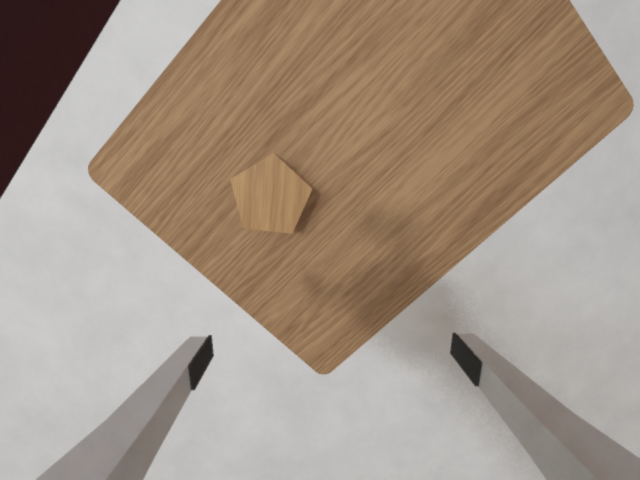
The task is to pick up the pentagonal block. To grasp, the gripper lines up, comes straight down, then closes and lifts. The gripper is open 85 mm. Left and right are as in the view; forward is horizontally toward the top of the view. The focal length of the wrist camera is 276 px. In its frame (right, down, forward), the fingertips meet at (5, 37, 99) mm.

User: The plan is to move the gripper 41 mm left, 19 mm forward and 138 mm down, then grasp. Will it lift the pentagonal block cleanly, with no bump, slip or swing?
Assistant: Yes

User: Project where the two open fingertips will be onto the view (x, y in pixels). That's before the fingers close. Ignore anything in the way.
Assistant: (220, 224) and (324, 224)

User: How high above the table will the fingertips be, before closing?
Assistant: 10 mm

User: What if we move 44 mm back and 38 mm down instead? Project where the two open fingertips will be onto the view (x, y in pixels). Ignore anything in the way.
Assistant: (246, 376) and (407, 374)

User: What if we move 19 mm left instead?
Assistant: (159, 345) and (399, 343)
